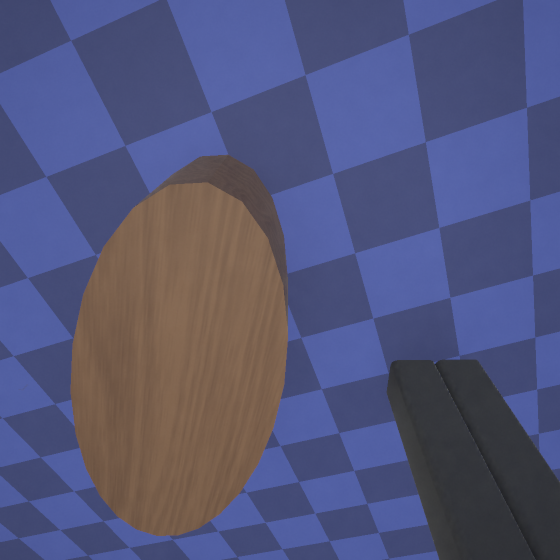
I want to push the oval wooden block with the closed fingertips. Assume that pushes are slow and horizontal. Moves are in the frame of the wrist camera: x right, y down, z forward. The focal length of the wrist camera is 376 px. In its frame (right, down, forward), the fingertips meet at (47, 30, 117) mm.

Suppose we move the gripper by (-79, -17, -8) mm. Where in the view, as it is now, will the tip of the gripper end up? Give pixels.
(169, 324)

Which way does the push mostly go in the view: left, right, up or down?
left

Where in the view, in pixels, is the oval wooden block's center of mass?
(187, 372)

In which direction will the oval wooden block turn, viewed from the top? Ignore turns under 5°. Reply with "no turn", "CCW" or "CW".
CCW
